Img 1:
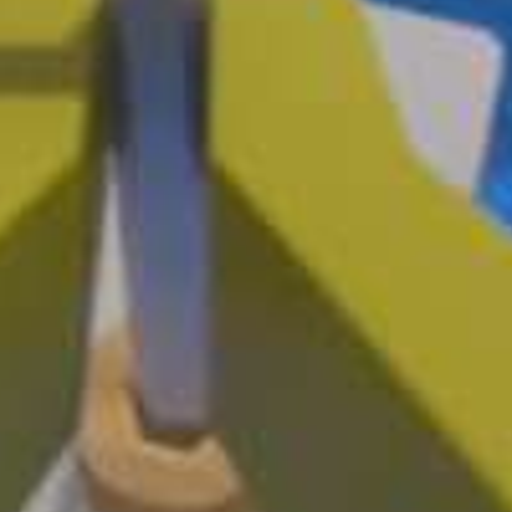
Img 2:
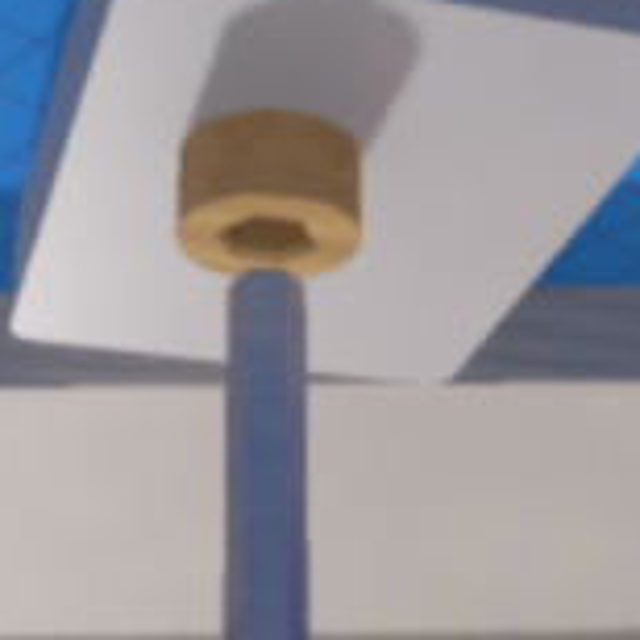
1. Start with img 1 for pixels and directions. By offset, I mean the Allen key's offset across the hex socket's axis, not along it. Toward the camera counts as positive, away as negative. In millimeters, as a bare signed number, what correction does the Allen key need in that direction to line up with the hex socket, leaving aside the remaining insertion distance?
-1

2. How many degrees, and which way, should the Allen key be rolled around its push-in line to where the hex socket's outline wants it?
16° clockwise.

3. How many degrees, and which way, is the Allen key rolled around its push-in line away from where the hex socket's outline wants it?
16° counterclockwise.
